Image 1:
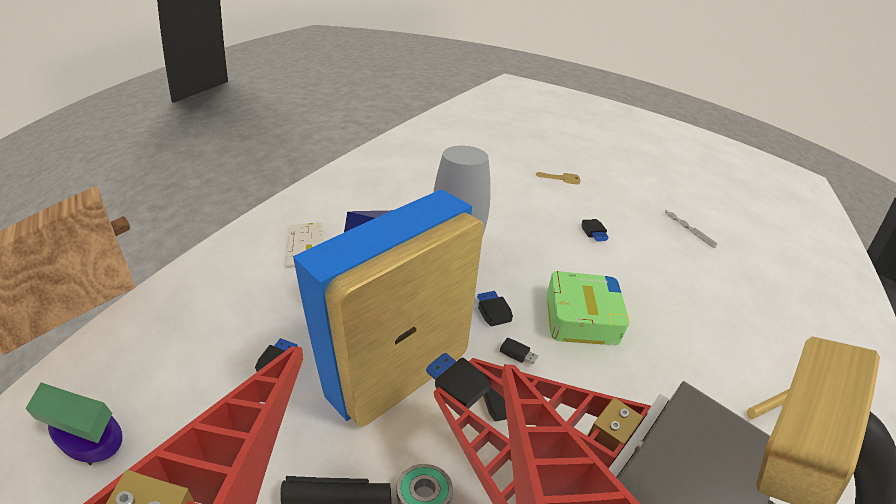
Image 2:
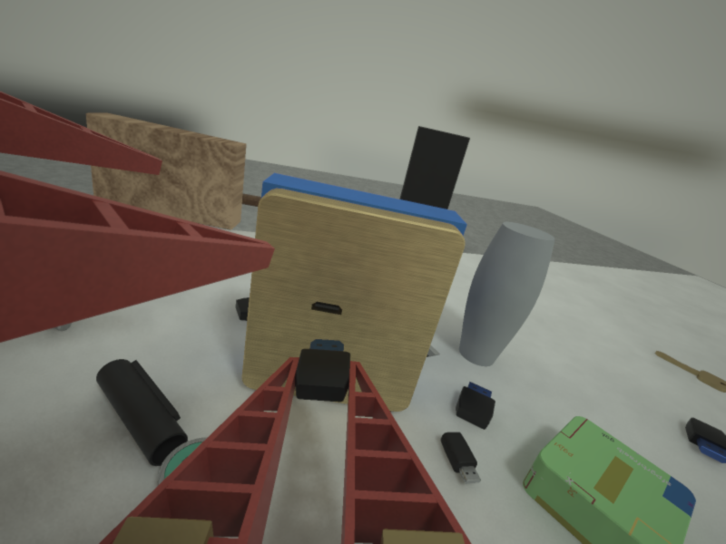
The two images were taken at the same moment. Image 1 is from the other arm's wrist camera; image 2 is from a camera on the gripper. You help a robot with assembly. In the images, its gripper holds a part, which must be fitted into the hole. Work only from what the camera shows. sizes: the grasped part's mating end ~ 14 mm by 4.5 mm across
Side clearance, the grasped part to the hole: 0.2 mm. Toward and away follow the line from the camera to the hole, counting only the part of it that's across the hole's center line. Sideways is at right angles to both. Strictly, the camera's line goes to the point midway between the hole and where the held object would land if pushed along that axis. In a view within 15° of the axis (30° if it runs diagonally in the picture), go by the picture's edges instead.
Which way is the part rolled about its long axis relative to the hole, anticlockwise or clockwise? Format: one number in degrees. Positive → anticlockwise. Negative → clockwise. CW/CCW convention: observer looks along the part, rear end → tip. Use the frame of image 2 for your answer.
7

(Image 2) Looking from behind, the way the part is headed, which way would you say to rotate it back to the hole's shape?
Clockwise.

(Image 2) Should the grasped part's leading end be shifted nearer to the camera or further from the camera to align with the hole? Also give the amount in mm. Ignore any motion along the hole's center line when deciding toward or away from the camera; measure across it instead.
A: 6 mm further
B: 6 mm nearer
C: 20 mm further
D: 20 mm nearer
B

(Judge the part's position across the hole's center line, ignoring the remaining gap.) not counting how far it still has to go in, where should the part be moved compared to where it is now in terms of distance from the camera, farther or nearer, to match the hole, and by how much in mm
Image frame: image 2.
nearer, 6 mm

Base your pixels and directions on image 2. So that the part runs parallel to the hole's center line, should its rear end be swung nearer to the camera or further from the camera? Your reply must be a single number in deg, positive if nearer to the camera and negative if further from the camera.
1

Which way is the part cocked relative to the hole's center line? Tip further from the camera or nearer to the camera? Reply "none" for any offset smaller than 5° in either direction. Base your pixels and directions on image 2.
none

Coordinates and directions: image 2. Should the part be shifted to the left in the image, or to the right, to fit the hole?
It should be shifted to the left.

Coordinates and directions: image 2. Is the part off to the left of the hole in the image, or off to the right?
It's off to the right.
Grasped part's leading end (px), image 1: x=436, y=361
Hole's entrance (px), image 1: x=405, y=334
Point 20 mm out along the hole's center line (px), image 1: x=433, y=357
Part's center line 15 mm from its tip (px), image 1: x=457, y=379
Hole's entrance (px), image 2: x=327, y=307
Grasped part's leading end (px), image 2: x=327, y=343
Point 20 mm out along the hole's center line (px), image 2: x=322, y=332
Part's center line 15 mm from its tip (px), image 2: x=324, y=367
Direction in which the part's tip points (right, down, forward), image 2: [0.00, -0.43, 0.90]
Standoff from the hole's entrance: 19 mm
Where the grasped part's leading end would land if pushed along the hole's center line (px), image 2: x=330, y=319
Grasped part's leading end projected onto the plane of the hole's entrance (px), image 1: x=410, y=339
